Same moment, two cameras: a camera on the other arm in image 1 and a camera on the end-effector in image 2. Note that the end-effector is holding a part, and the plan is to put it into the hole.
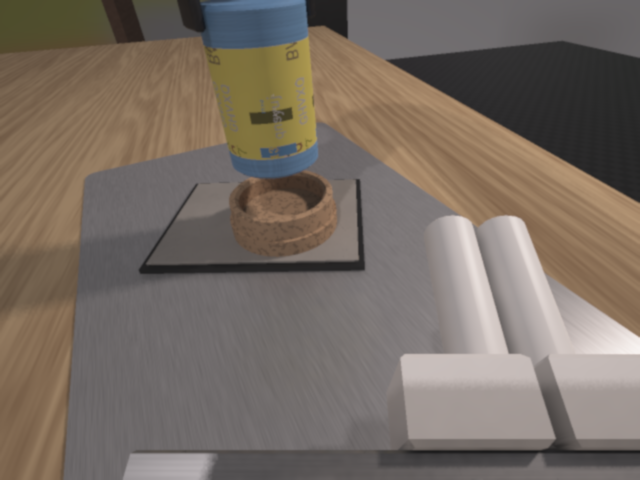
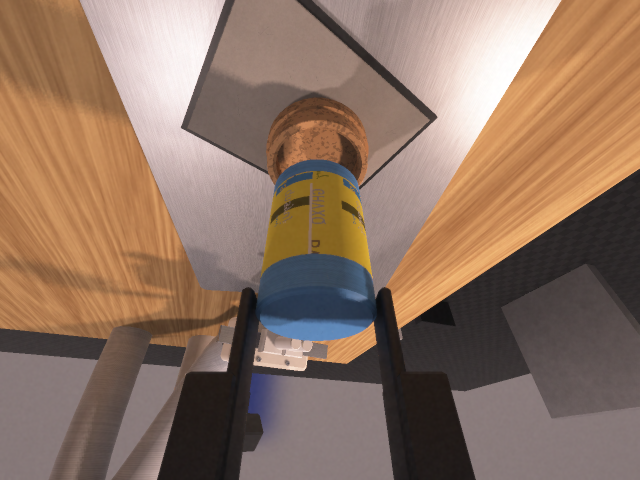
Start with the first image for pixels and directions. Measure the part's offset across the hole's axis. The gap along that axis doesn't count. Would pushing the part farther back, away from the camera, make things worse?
No
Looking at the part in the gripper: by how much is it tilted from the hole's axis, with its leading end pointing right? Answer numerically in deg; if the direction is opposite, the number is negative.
0
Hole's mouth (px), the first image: (280, 192)
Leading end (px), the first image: (276, 159)
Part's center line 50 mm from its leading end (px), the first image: (261, 72)
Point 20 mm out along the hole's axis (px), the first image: (276, 164)
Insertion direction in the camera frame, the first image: [0.04, 0.79, 0.61]
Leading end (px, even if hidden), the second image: (316, 193)
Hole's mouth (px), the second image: (317, 168)
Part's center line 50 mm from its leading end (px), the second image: (316, 259)
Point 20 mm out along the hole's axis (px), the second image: (317, 188)
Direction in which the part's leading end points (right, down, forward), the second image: [0.00, -0.77, 0.64]
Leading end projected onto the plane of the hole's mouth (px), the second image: (316, 170)
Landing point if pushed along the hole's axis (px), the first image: (281, 193)
